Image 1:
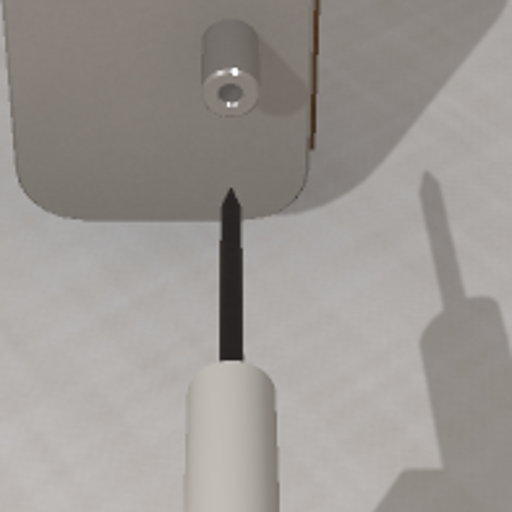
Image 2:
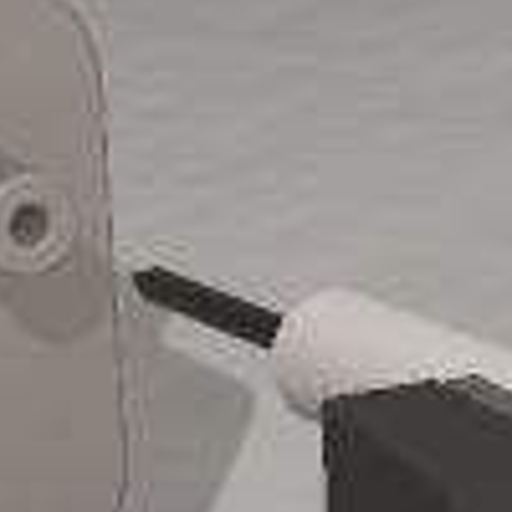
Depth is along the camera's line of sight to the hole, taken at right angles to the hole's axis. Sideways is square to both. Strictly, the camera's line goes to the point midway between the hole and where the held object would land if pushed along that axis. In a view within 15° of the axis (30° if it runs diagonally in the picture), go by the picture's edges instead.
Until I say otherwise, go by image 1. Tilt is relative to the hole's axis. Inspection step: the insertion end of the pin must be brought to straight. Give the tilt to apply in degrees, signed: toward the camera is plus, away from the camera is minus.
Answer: 2°

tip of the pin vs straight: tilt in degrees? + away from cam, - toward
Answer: +2°
